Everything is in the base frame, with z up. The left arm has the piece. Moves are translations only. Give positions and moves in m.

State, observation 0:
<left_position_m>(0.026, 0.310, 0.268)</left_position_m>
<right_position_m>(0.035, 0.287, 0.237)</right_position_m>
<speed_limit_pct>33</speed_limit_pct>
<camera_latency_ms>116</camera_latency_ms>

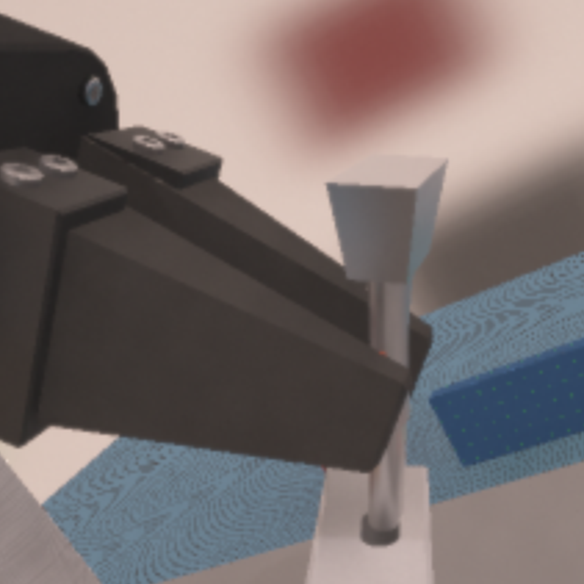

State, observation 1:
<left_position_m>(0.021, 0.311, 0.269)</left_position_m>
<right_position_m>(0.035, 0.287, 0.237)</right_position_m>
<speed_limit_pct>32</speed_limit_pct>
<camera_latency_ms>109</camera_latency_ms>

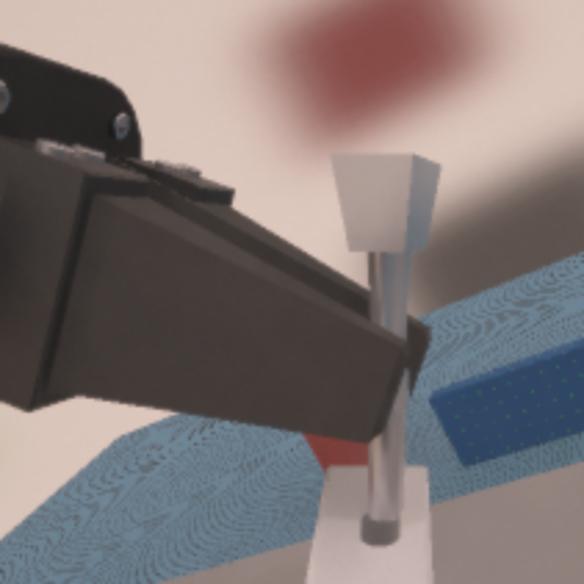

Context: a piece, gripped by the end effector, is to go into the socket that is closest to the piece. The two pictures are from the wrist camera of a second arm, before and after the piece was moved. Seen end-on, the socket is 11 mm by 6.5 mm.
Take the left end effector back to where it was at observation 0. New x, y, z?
(0.026, 0.310, 0.268)
